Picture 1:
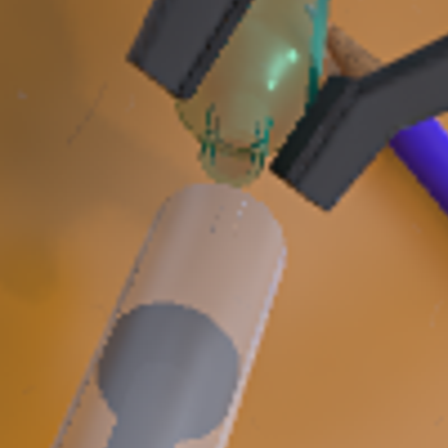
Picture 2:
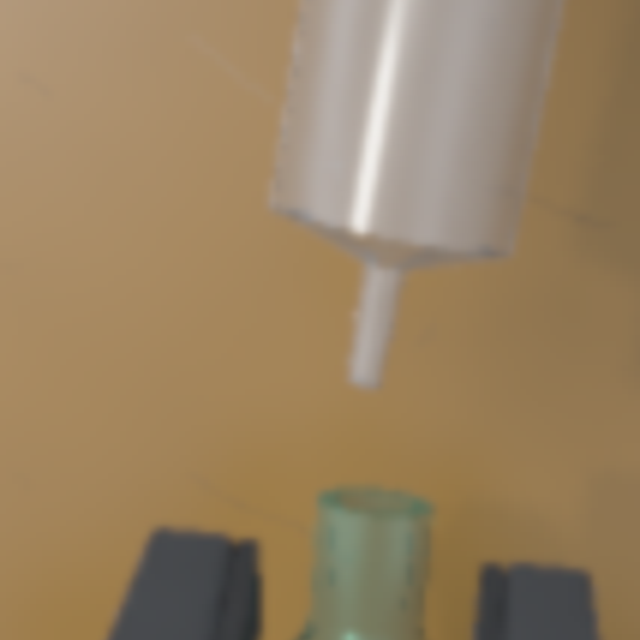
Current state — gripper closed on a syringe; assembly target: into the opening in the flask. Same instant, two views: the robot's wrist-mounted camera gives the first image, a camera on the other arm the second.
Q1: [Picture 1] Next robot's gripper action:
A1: Swing the syringe's back end 6° right, pivoting on its leading end. Move the syringe 1.8 mm left. Then push it straight in.
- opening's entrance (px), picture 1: [232, 158]
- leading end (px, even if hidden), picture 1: [235, 200]
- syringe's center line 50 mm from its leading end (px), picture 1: [160, 395]
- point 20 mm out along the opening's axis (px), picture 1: [219, 227]
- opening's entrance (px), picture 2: [375, 501]
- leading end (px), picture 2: [364, 383]
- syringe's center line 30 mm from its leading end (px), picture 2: [426, 33]
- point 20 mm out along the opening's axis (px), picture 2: [393, 282]
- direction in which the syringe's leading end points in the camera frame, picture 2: [-0.19, 0.93, 0.32]
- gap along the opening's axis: 10.9 mm
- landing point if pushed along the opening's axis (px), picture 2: [355, 500]
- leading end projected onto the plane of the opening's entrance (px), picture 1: [241, 164]
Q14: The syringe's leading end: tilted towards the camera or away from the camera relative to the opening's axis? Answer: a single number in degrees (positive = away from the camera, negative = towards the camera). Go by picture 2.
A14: -3
